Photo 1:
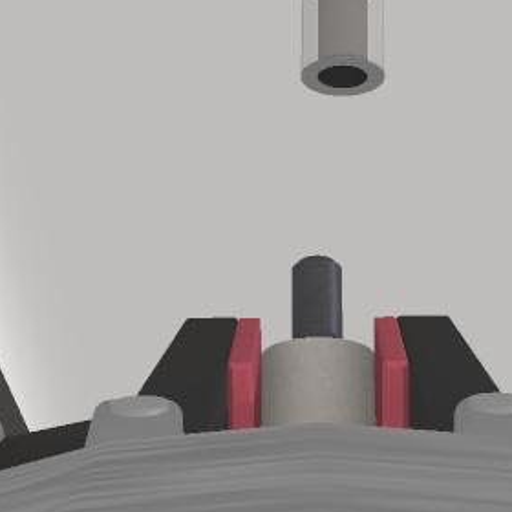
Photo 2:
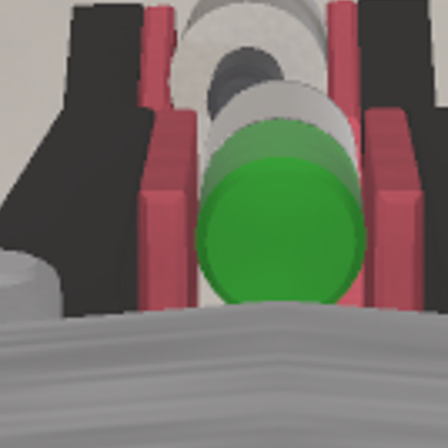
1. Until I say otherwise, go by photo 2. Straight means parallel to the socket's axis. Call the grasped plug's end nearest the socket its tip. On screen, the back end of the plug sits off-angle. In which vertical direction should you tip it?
Up
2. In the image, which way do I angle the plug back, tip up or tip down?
Tip down
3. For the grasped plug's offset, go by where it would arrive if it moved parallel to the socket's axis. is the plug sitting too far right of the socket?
no
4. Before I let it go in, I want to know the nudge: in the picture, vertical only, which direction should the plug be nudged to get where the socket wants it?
Up
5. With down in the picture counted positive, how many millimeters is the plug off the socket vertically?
1.3 mm
